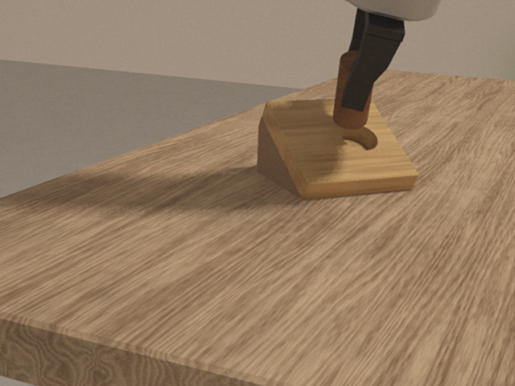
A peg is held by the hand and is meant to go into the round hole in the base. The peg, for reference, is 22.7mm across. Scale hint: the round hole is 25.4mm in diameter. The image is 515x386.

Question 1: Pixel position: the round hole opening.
(359, 137)

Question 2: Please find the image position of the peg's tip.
(350, 118)

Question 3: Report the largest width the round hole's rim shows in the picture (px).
39 px

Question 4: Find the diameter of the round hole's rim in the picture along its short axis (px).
23 px

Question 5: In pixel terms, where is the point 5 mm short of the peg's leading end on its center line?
(350, 112)

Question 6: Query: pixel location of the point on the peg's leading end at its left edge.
(333, 113)

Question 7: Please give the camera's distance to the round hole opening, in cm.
53.3 cm

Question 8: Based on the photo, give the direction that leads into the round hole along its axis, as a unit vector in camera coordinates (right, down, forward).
[-0.22, 0.69, 0.69]

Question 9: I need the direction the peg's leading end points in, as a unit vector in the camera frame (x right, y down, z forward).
[-0.03, 0.69, 0.72]

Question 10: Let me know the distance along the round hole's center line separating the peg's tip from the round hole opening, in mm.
10.8 mm

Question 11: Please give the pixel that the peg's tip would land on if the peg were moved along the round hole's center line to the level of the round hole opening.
(345, 130)

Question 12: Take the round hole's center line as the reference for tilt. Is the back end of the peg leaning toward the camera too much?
Yes

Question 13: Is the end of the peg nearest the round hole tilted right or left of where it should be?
right

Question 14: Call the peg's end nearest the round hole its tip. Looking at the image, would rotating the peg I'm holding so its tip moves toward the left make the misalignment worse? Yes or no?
No

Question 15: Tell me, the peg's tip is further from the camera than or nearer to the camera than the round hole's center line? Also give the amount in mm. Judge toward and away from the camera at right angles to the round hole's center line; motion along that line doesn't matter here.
Further, 1.0 mm

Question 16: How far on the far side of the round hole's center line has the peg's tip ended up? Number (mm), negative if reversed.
+1.0
